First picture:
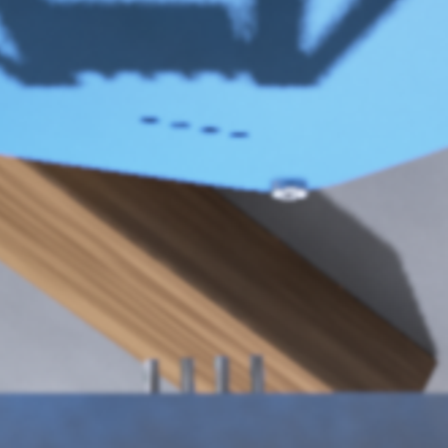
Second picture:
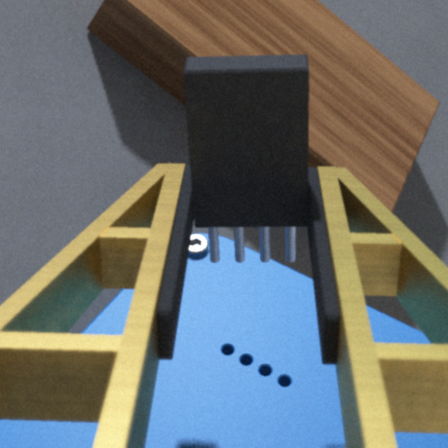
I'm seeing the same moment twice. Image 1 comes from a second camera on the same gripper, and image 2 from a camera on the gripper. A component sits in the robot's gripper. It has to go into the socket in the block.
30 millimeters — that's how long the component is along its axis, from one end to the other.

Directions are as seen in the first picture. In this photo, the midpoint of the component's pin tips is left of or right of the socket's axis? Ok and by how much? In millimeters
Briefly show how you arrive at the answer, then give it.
Leading end at [204, 357], socket at [195, 127]
Gap along the axis ≈ 23.4 mm
Pushed straight in, it lands at [204, 132]
Its miss has a component of 9.0 px right
Scale that way ≈ 9.83 px/mm
Offset = 9.0 / 9.83 = 0.9 mm
So: 0.9 mm right
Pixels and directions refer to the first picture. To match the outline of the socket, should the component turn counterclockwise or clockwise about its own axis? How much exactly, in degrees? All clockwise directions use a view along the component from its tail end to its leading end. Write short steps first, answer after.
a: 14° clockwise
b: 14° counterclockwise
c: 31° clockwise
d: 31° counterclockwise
Across its leading end, its midline runs from [145, 360] to [262, 355]
Matched to the socket, that would run from [153, 362] to [253, 352]
So it's rolled about 31° counterclockwise
So: c
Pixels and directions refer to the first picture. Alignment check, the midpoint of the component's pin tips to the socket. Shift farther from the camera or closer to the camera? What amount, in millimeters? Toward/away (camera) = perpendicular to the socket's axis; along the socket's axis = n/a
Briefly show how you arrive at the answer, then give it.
The first picture: leading end at [204, 357], socket at [195, 127]
The second picture: leading end at [252, 259], socket at [255, 364]
Let g be the gap along the axis, d the offset away from the first picture's camera, and s the offset to the right in the first picture
s ≈ 0.9 mm
In the first picture it looks 22.9 mm out along the axis: 0.96 g + 0.27 d = 22.9
In the second picture it looks 14.3 mm out along the axis: 0.56 g + 0.83 d - 0.01 s = 14.3
Solving: g = 23.5 mm, d = 1.4 mm
So: 1.4 mm closer
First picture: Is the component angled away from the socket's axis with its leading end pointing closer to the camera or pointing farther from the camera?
Closer
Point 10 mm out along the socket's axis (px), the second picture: [257, 326]
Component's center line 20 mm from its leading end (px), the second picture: [248, 134]
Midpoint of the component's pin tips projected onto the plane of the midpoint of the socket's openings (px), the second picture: [250, 356]
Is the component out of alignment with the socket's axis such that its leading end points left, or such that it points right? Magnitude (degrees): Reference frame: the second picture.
3° right
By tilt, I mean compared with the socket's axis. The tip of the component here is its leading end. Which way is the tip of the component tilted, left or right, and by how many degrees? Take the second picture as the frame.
Right, 3 degrees
